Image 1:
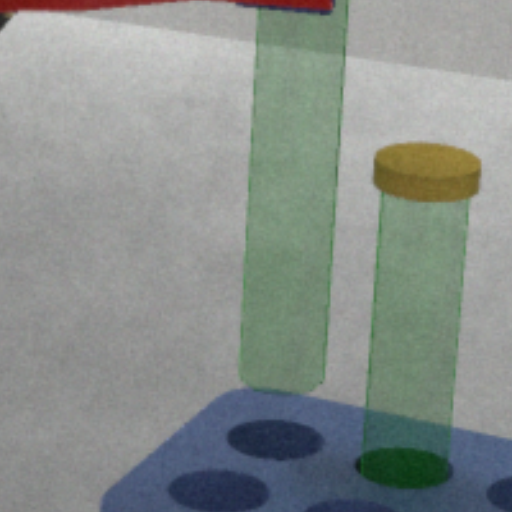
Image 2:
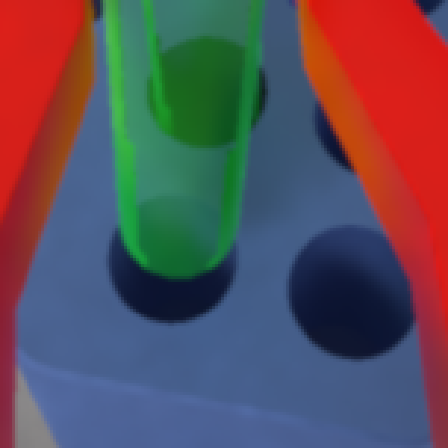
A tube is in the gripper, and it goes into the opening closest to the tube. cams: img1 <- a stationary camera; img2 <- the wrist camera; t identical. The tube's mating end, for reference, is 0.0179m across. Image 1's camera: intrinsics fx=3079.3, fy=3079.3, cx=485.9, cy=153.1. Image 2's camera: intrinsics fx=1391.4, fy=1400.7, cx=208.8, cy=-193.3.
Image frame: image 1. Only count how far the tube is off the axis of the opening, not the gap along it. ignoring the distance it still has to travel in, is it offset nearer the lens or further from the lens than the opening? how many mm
nearer the lens, 1.7 mm

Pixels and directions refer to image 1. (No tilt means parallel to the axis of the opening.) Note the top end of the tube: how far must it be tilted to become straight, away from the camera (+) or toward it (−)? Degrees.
3°

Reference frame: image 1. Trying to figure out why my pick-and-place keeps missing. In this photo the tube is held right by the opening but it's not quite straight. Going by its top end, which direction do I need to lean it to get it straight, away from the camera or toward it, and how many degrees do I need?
Away from the camera, 3°

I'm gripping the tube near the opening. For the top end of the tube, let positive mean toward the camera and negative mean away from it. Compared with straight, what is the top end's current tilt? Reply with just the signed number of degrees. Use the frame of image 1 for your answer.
3
